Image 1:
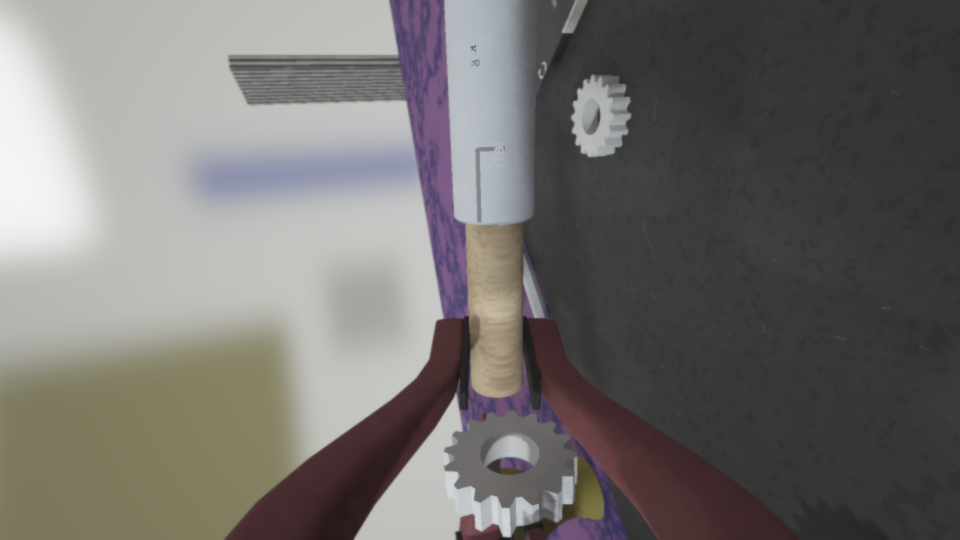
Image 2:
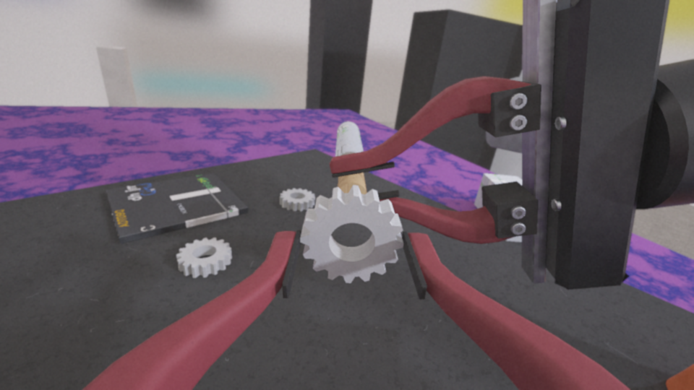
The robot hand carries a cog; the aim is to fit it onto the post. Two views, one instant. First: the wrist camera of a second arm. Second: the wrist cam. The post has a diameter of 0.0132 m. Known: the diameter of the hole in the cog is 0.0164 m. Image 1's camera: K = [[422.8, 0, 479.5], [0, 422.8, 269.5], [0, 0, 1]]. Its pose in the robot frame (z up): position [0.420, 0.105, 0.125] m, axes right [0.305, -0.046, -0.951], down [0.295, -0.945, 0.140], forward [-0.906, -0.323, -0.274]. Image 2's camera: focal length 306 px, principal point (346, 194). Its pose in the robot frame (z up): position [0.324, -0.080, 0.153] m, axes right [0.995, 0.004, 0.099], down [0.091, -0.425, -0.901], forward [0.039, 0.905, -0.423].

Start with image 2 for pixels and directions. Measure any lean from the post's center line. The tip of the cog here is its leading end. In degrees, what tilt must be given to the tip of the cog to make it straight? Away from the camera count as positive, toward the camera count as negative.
+1.5°

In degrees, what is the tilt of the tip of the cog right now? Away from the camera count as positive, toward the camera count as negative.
-1.5°

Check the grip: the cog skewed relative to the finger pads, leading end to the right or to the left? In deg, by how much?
left, 0.1°

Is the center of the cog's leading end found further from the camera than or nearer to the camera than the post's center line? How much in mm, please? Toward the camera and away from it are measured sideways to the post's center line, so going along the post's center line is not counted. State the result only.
further, 3.3 mm

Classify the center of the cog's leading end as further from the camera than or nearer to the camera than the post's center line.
further
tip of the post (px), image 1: (497, 382)
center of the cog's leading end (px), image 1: (509, 452)
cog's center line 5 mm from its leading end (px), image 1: (509, 466)
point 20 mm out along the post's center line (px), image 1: (498, 446)
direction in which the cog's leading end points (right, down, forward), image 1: [-0.05, -0.95, -0.31]
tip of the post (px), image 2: (352, 196)
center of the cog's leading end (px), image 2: (351, 229)
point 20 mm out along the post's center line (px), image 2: (353, 217)
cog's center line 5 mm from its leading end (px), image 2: (351, 236)
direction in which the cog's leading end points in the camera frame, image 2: [-0.01, -0.43, 0.90]
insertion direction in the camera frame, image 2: [-0.01, -0.41, 0.91]
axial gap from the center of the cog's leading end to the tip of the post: 23.3 mm
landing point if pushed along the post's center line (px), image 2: (350, 203)
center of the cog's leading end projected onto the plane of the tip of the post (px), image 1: (508, 378)

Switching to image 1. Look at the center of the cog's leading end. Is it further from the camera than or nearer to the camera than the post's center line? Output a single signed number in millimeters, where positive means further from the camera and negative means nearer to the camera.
1.7

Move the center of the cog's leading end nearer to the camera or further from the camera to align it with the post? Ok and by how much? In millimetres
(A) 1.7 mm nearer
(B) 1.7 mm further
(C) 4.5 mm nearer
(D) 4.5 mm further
A

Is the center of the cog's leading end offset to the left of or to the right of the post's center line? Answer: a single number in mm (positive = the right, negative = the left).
3.0
